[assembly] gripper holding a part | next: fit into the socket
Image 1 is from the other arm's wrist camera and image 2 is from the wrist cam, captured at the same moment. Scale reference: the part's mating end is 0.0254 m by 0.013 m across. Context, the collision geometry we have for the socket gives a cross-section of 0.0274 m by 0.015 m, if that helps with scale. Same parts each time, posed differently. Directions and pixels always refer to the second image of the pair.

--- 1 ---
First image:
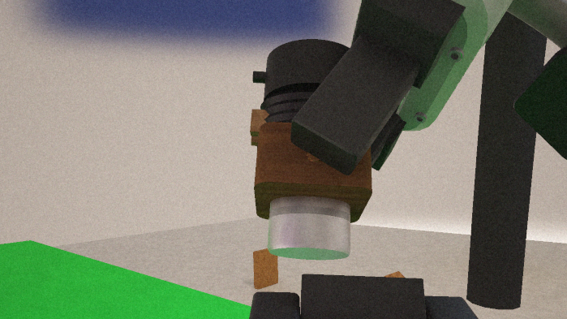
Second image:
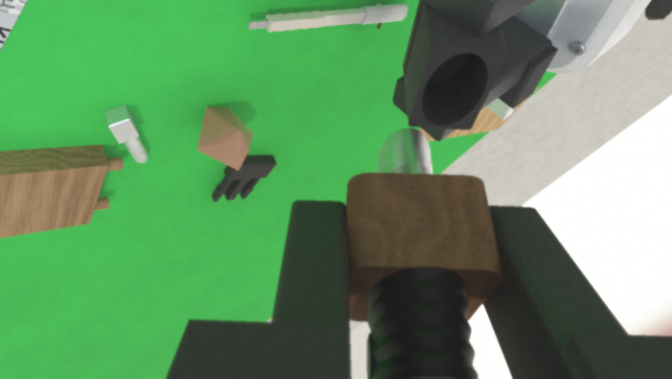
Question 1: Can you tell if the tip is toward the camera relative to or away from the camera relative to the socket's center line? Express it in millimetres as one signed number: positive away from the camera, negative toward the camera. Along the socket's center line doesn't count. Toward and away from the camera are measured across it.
9.2
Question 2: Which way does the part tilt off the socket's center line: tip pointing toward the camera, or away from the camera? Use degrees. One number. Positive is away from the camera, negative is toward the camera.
0
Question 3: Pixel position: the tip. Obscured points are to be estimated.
(402, 156)
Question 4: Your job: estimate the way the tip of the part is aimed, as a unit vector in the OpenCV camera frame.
[0.03, -0.78, 0.62]

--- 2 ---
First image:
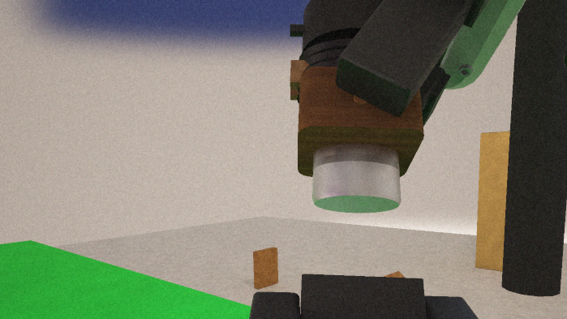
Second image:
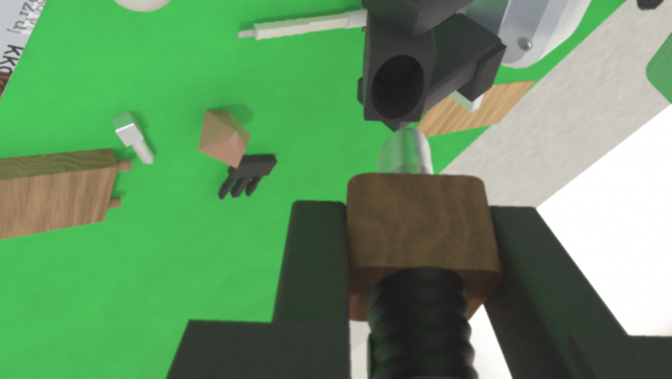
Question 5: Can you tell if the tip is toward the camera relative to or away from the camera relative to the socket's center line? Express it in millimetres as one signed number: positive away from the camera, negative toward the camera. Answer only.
0.0
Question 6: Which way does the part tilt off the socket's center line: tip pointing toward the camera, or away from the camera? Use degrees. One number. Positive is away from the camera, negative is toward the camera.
0
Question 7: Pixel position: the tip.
(402, 156)
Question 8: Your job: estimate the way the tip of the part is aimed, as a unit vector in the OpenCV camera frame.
[0.03, -0.78, 0.62]
